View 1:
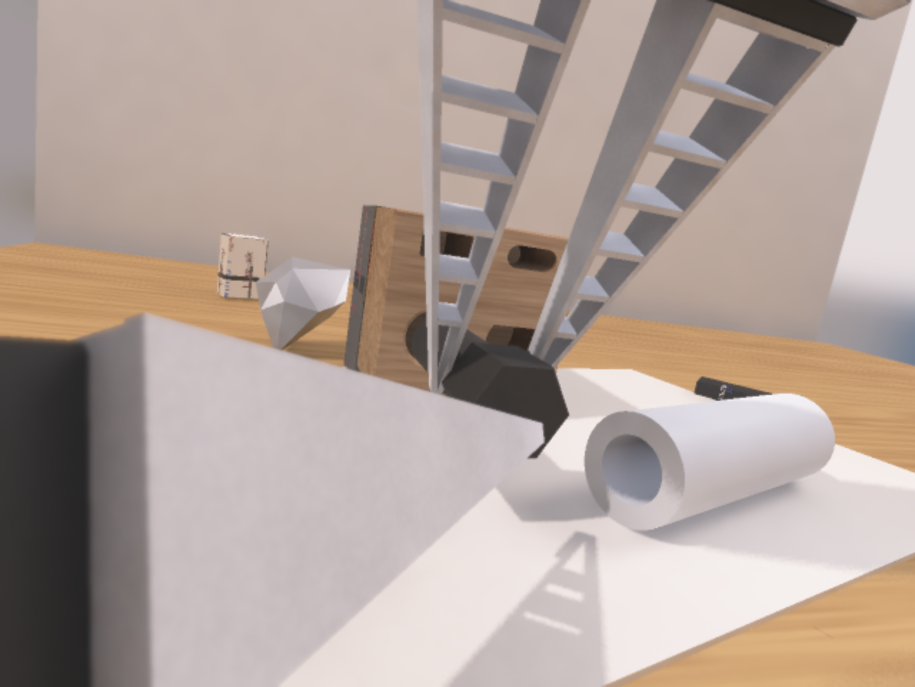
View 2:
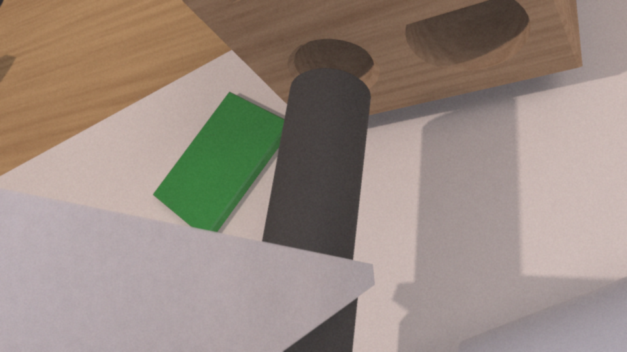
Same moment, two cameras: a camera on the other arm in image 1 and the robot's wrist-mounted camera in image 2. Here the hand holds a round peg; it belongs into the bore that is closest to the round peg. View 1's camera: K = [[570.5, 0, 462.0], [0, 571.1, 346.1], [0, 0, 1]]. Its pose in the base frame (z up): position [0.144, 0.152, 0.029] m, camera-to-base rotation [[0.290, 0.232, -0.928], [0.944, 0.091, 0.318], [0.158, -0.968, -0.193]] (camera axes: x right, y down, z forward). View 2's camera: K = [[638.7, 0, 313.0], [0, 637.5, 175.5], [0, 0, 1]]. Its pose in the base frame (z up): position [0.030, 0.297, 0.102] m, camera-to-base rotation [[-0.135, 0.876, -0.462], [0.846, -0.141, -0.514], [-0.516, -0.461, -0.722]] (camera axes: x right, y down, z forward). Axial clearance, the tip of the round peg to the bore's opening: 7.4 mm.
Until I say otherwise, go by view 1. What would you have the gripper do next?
It's lined up and straight, so slide it straight in.
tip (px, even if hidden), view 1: x=437, y=342
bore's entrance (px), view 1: x=432, y=338
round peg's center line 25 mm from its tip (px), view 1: x=455, y=358
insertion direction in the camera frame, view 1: [-0.31, -0.23, 0.92]
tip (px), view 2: x=330, y=91
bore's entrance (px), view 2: x=333, y=69
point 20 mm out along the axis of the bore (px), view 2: x=325, y=130
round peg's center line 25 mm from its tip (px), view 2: x=319, y=170
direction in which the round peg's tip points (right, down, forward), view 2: [0.13, -0.87, 0.47]
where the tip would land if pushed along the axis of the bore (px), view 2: x=333, y=69
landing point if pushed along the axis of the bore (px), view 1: x=433, y=338
